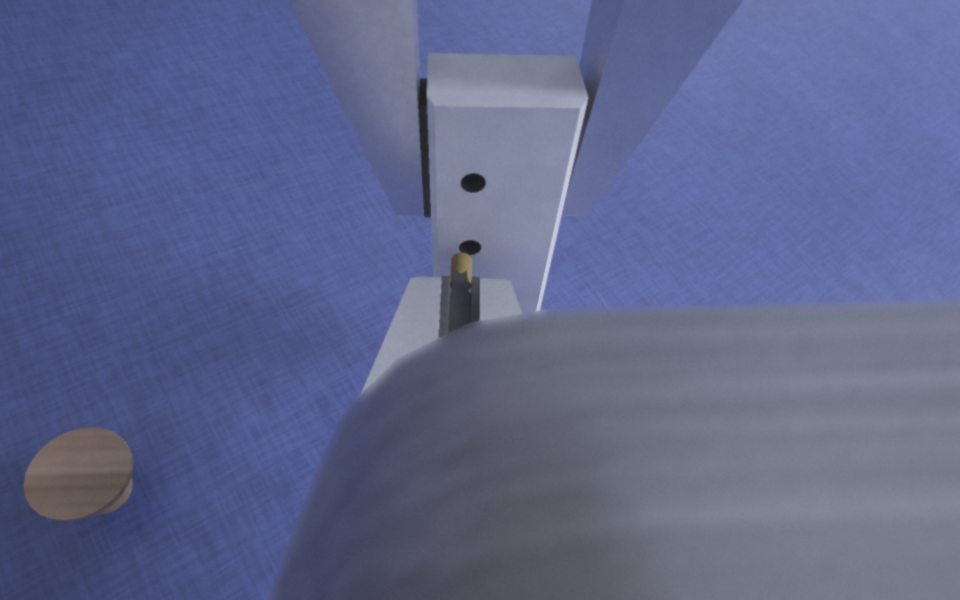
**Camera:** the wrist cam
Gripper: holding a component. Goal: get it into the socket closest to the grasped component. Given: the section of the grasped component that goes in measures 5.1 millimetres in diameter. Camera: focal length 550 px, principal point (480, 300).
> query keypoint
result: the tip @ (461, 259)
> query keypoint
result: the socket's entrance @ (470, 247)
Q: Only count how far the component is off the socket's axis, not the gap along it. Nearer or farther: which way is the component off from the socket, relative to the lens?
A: Farther
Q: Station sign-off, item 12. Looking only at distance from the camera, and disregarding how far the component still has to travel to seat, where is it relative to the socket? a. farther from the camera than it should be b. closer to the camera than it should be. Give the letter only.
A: a
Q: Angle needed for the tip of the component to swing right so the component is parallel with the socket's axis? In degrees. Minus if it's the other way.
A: -3
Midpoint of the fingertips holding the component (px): (460, 288)
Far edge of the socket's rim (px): (470, 255)
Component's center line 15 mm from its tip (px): (459, 308)
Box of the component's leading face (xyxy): [451, 252, 471, 266]
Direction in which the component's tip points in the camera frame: [0.00, -0.80, 0.60]
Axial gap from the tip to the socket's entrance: 2 mm
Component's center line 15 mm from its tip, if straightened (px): (463, 308)
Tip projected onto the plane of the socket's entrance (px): (461, 254)
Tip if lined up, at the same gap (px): (470, 252)
